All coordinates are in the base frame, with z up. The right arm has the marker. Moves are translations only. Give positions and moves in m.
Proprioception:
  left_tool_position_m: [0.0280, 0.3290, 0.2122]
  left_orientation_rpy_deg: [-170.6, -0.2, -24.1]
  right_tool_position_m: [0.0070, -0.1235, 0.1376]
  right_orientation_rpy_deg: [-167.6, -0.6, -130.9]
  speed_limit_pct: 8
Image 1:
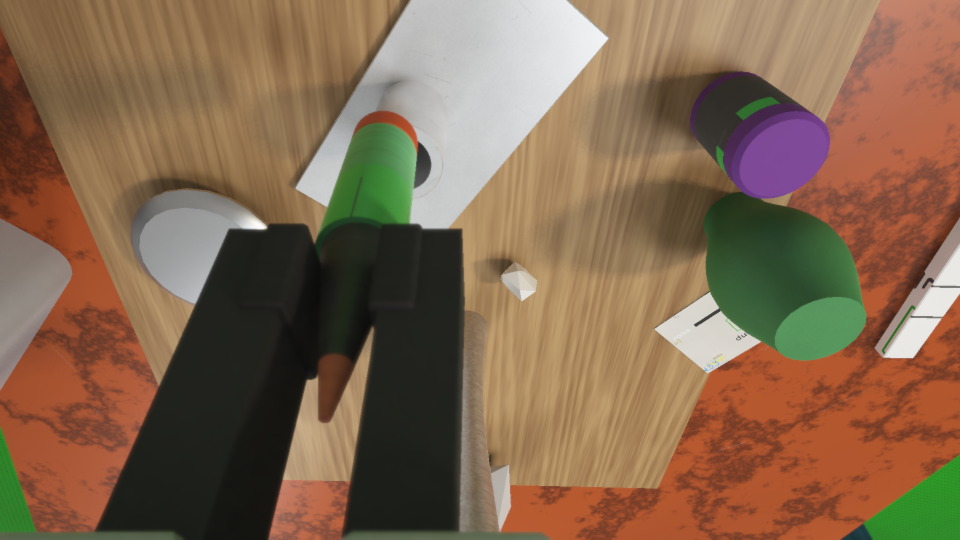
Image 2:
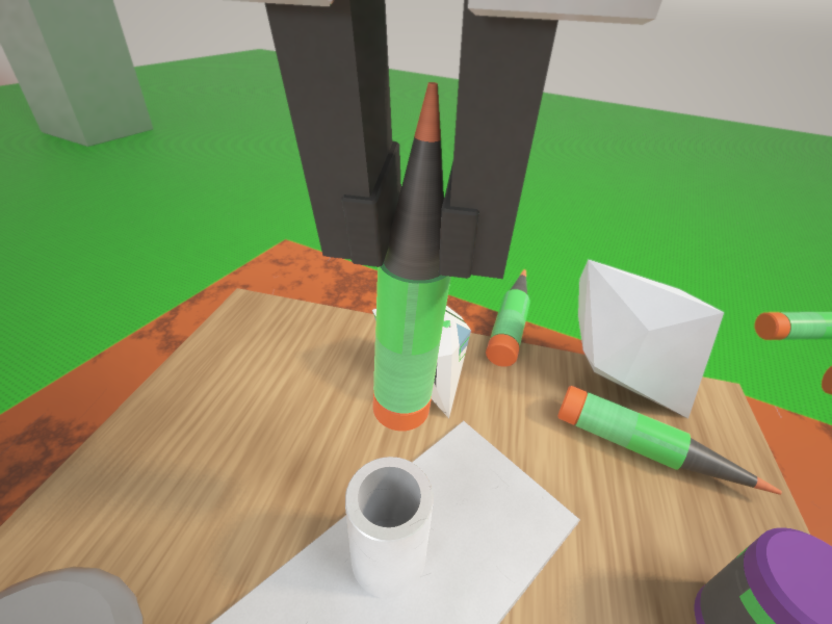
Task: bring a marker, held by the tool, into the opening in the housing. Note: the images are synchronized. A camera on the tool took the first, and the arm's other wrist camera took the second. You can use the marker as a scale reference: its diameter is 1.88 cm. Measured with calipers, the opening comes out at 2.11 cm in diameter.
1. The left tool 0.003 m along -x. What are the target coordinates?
[0.0250, 0.3290, 0.2122]
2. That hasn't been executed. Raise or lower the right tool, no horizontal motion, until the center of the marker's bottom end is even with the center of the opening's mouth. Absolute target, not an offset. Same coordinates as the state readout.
[0.0070, -0.1235, 0.1149]
